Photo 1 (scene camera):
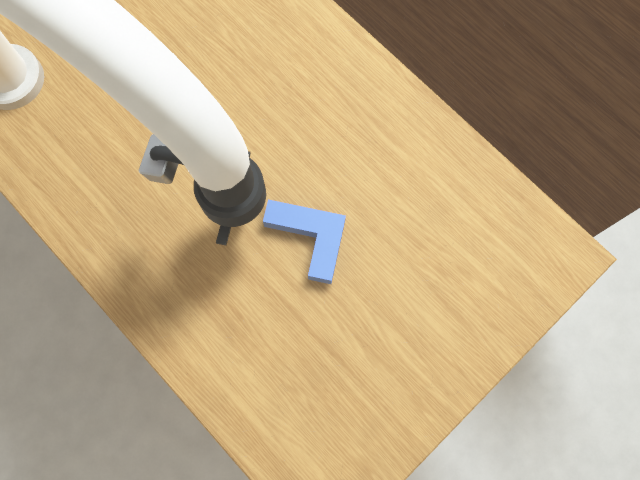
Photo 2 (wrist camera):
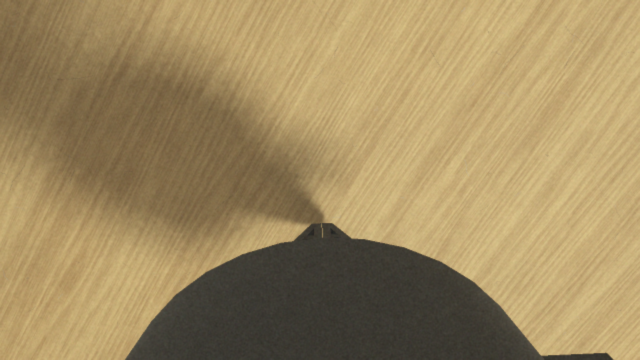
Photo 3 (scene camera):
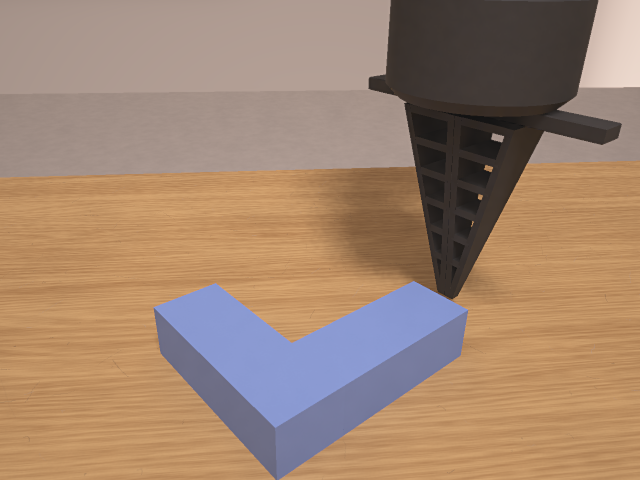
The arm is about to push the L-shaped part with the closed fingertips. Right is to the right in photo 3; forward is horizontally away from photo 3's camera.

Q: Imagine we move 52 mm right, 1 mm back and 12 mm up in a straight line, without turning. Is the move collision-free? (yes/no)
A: yes
